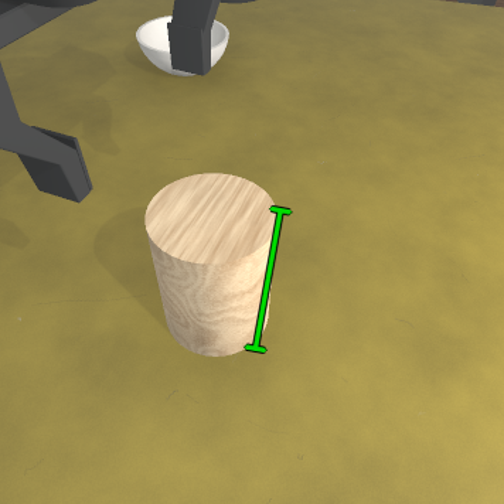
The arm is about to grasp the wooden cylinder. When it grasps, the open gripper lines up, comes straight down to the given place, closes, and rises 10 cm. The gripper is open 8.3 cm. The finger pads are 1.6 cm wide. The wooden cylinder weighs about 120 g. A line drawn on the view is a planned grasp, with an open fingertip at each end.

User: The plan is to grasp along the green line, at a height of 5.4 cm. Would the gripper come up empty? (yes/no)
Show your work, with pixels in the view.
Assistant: Open fingertips: [255, 348] and [280, 210]
Way in: clear.
The fingers overlap it by 2.1 cm from their tips.
They meet a corner or a slope.
That's too steep for friction to hold.
Answer: yes
